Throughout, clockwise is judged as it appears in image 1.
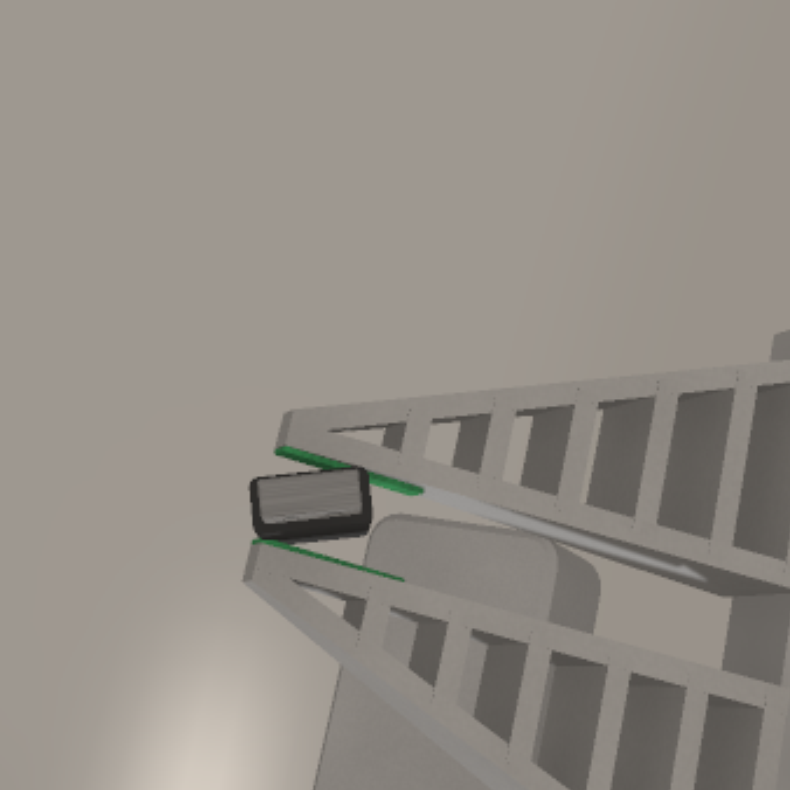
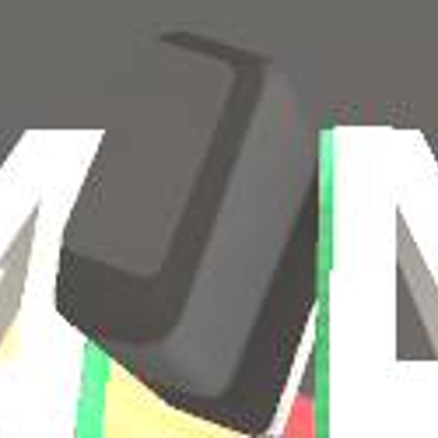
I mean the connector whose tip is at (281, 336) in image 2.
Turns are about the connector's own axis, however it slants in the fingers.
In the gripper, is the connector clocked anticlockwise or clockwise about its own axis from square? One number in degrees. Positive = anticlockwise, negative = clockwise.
20
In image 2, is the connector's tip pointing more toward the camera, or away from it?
Away
